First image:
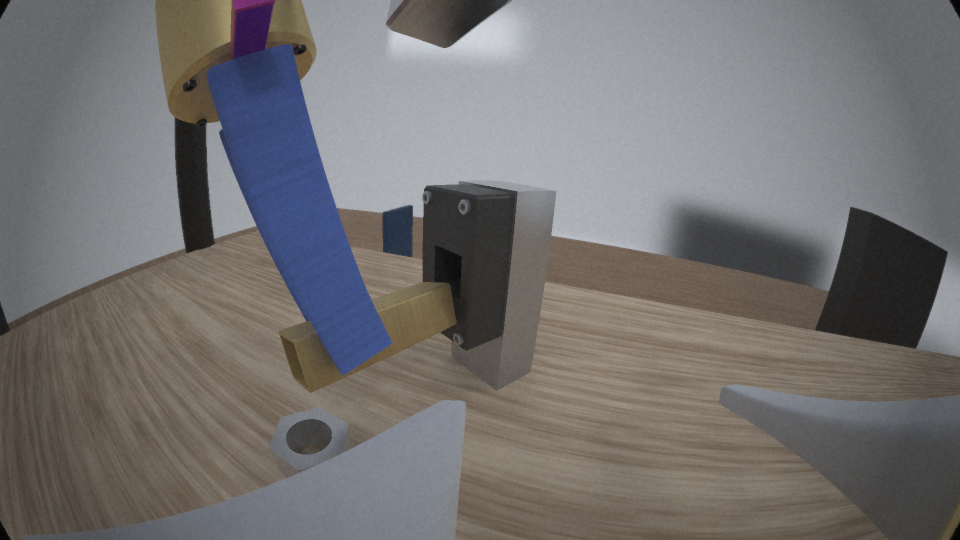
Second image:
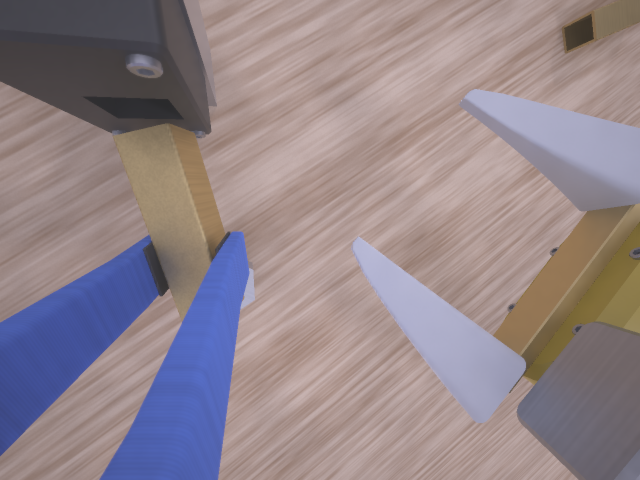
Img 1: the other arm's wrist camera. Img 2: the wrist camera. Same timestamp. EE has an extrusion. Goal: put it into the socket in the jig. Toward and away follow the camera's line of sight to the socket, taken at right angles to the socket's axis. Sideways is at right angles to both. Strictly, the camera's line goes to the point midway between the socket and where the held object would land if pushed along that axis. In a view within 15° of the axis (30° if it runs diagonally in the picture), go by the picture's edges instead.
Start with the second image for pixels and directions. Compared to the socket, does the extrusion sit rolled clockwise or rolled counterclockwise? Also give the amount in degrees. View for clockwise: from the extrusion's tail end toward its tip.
16° counterclockwise

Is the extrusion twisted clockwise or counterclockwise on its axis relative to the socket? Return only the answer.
Counterclockwise

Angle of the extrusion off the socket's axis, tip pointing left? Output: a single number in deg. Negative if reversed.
9

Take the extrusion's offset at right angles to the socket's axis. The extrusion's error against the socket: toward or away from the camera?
Away

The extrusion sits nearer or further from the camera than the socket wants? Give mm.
Further, 14.7 mm.
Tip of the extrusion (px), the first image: (438, 302)
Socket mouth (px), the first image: (447, 271)
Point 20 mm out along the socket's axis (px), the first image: (409, 280)
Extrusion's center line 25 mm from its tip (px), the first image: (396, 320)
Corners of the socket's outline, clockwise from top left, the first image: (435, 244), (461, 256), (459, 299), (434, 284)
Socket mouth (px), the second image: (140, 109)
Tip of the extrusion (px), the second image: (157, 134)
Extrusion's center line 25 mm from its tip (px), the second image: (179, 201)
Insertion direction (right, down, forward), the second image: [-0.06, -0.98, -0.18]
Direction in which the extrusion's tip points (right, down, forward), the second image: [-0.21, -0.95, -0.23]
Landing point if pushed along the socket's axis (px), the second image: (155, 122)
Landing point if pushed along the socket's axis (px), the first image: (445, 300)
